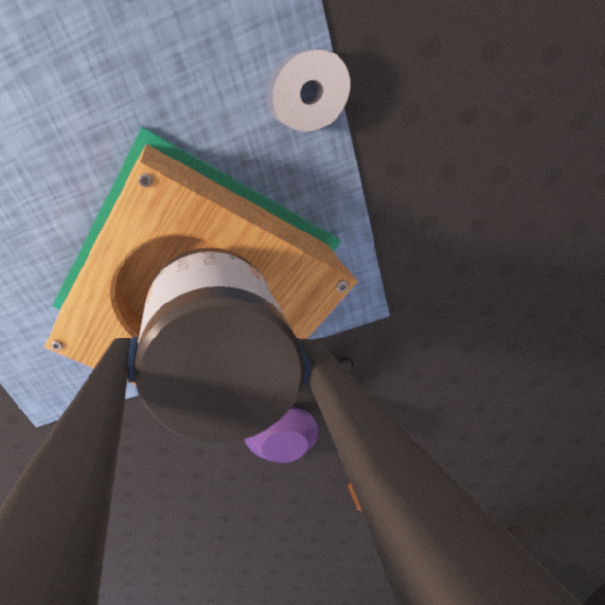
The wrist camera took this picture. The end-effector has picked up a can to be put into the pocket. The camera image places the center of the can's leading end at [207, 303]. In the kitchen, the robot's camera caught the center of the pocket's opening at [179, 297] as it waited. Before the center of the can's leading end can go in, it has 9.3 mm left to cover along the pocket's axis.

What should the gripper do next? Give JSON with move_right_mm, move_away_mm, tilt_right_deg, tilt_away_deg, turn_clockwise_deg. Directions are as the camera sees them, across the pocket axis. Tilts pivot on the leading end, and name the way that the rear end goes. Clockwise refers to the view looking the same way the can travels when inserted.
{"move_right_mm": -13.3, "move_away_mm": 1.1, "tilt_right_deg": 0, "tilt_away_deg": 8, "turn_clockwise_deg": 0}
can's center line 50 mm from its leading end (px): [217, 366]
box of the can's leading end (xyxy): [151, 250, 263, 352]
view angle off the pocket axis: 33°
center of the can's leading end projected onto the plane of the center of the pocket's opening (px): [205, 293]
